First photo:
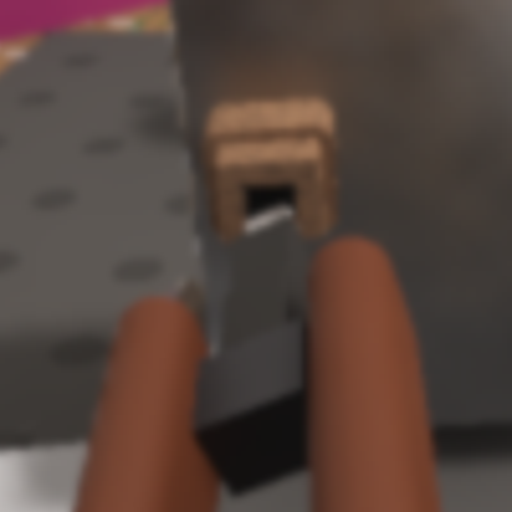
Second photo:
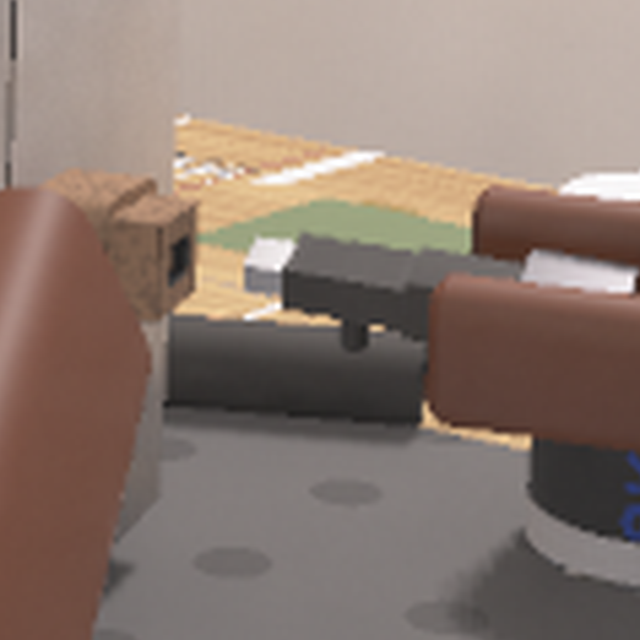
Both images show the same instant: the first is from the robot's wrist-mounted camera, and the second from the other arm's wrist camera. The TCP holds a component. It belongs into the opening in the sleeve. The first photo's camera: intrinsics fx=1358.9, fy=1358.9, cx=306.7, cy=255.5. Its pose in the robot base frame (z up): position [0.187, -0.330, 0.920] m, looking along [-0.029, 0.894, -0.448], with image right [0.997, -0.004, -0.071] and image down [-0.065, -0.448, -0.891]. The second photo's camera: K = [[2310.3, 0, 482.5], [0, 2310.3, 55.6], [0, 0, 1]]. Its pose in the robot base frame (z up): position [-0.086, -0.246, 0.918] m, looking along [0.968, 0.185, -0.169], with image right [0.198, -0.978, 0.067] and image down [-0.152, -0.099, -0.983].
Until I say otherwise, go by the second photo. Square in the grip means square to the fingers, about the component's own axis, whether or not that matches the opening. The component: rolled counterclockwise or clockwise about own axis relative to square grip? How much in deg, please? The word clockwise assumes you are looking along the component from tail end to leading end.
Hard to tell from this view: probably between 7° clockwise and 21° counterclockwise. I'd look again from closer, or from another side.

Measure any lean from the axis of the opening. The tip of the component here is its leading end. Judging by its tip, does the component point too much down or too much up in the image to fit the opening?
up

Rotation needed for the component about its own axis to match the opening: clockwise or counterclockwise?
Clockwise

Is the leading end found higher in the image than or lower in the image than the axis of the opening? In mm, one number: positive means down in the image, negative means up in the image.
-0.7
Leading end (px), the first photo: (272, 225)
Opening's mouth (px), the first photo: (270, 201)
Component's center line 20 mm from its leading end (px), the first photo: (270, 306)
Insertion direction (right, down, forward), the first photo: [0.00, -0.45, 0.89]
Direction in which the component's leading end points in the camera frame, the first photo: [-0.01, -0.50, 0.87]
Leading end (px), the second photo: (250, 263)
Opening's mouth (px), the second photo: (179, 260)
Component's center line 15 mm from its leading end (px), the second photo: (368, 284)
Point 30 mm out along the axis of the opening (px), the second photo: (417, 288)
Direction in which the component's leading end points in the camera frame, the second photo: [-0.97, -0.16, 0.17]
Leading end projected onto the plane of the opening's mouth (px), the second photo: (181, 254)
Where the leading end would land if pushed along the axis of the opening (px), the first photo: (273, 198)

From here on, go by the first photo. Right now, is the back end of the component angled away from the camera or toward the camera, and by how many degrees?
Away from the camera, 3 degrees

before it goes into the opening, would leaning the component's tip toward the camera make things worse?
yes
